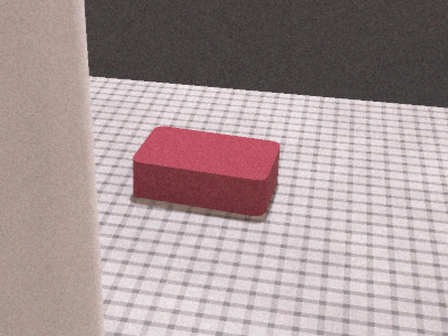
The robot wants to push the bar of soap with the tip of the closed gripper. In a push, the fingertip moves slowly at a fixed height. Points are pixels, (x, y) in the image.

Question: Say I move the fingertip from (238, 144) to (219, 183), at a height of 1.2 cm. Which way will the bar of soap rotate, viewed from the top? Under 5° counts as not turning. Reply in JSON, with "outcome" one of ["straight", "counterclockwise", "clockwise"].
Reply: {"outcome": "clockwise"}
